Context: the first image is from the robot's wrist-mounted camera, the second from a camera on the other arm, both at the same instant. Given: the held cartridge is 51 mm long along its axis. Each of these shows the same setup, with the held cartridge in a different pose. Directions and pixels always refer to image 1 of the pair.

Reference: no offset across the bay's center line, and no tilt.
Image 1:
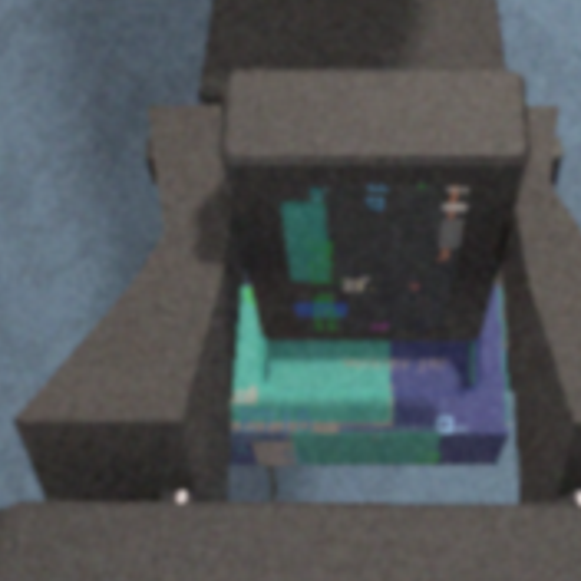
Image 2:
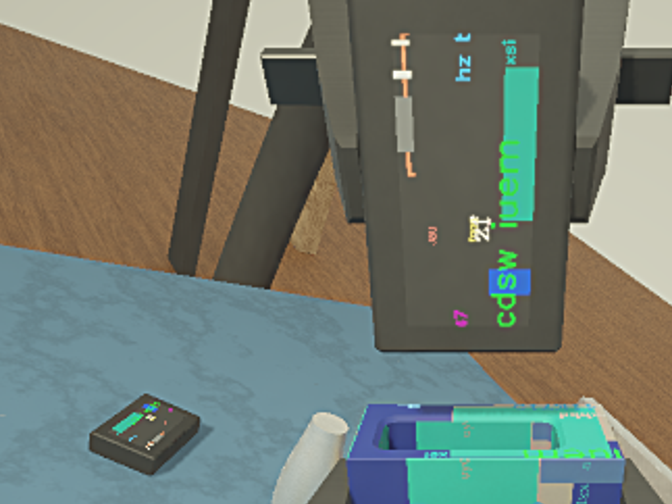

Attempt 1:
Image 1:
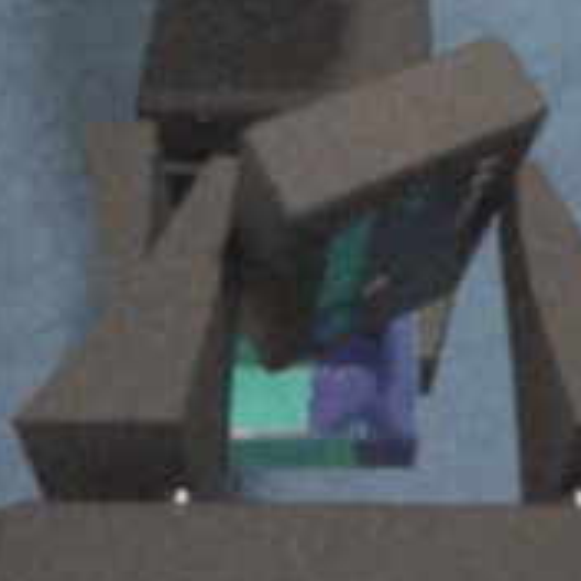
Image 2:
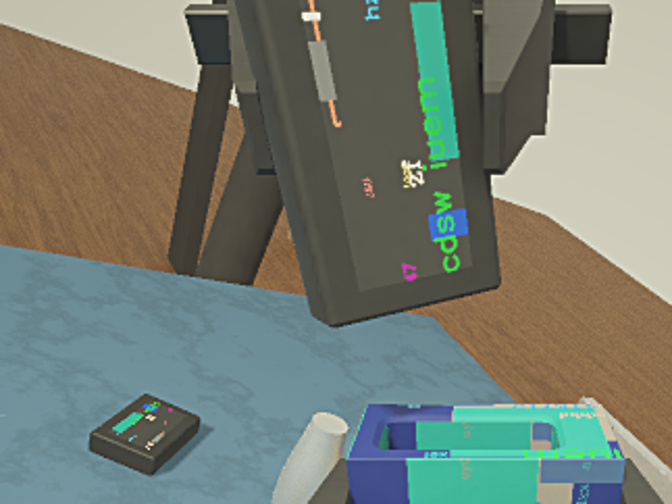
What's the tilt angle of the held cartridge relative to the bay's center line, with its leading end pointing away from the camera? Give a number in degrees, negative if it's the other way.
+2.1
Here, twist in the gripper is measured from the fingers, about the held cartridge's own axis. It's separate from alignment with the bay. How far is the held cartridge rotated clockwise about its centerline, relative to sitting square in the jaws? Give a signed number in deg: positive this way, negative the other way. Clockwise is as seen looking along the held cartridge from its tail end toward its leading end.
-28.2
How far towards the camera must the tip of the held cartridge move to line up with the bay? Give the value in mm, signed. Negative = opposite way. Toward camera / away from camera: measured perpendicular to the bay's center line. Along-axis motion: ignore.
-1.6
